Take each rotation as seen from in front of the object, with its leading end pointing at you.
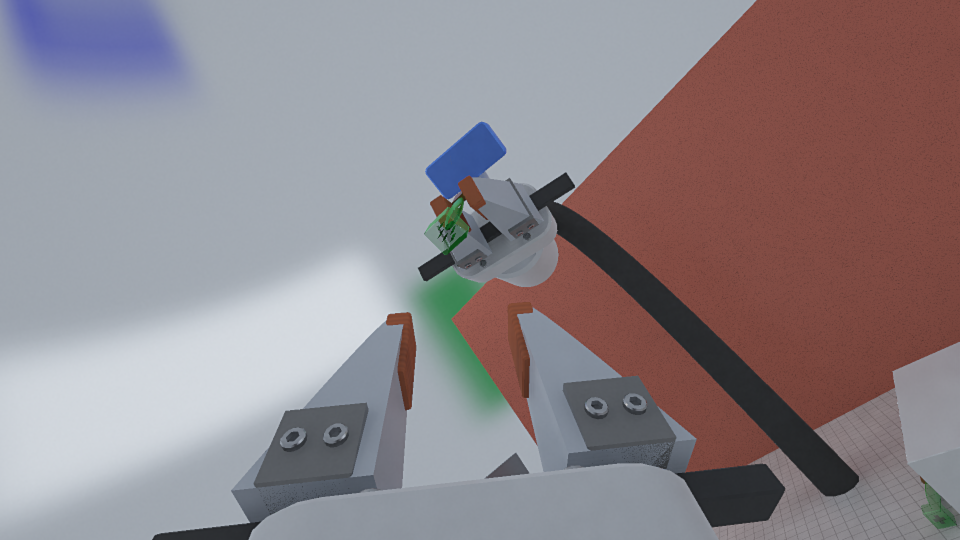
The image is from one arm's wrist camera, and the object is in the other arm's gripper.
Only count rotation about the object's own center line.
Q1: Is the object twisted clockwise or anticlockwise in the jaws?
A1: anticlockwise
